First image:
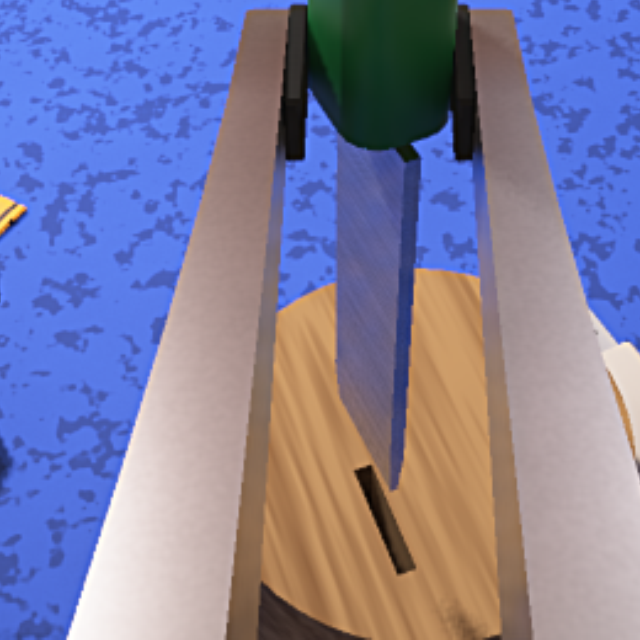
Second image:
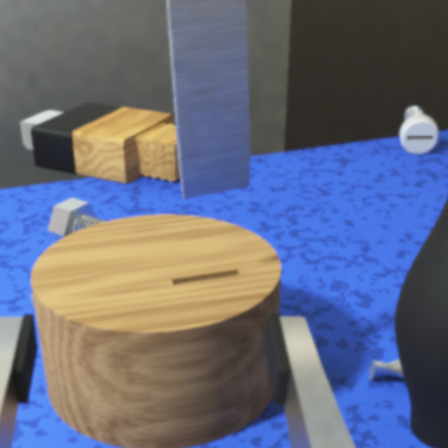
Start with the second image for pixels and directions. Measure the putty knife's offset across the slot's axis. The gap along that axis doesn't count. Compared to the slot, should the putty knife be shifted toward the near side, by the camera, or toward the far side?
Toward the far side, 3 mm.

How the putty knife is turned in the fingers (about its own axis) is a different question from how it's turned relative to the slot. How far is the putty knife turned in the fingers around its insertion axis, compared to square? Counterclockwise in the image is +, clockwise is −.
25.2°

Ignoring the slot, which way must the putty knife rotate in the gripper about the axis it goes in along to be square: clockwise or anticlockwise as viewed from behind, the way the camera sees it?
clockwise

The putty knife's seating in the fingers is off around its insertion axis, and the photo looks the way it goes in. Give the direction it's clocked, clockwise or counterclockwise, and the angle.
counterclockwise, 25.2°

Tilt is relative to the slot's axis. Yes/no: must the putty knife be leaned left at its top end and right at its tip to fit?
no

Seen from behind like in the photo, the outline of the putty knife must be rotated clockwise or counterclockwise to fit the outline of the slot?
clockwise

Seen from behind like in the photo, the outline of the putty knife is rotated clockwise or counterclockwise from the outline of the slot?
counterclockwise

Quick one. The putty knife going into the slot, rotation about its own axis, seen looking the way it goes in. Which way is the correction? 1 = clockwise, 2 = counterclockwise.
1

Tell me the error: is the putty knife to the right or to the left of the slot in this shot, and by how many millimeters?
To the right, 3 millimeters
